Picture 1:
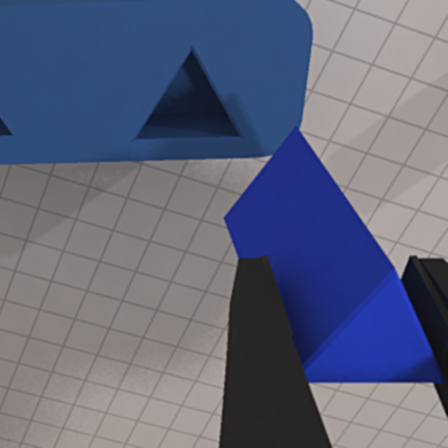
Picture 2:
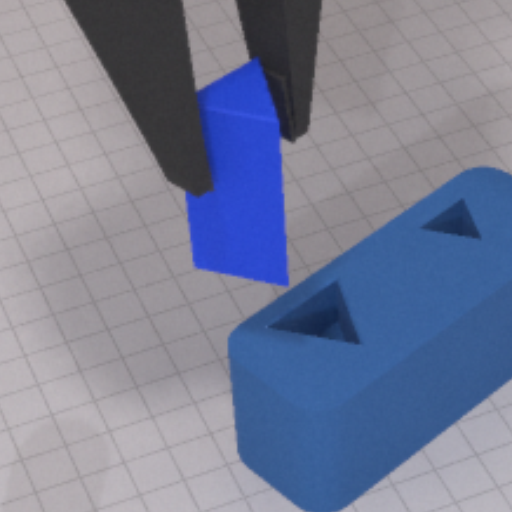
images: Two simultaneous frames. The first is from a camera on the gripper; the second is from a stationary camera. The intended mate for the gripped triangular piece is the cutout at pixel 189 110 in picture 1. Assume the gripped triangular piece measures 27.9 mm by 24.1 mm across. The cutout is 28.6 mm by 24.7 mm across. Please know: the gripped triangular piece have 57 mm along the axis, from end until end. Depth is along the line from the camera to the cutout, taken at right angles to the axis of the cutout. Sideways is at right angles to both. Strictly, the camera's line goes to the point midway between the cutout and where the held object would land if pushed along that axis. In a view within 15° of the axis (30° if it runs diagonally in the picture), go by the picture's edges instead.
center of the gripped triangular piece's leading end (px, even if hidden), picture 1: x=285, y=186
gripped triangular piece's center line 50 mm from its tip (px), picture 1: x=361, y=322
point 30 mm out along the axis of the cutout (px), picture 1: x=207, y=161
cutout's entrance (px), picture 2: x=321, y=315
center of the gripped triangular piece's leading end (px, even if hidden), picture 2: x=250, y=260
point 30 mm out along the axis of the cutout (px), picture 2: x=318, y=237
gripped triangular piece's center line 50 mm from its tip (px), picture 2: x=239, y=114
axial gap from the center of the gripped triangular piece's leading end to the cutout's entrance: 28.9 mm
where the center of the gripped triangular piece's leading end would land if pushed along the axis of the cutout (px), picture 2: x=256, y=334
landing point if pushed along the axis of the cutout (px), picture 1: x=257, y=135
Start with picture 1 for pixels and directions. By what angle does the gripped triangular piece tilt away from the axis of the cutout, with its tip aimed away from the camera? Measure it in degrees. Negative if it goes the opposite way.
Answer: 0
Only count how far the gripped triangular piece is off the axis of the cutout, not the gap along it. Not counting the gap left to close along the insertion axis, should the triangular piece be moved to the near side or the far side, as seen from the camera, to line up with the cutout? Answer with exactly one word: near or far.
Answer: near
